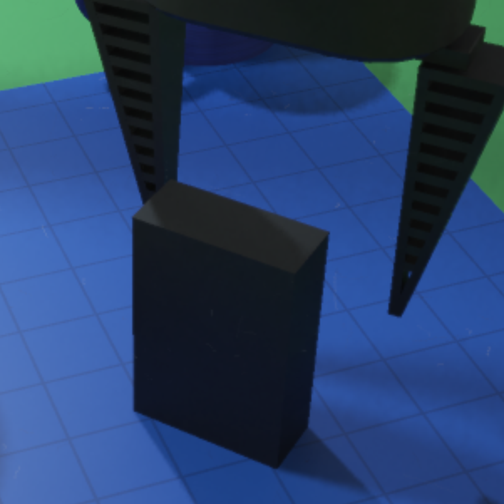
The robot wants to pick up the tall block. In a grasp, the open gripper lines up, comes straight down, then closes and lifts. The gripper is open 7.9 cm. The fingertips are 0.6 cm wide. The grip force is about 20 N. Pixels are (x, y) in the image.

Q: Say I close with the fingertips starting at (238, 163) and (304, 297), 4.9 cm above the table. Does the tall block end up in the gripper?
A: No
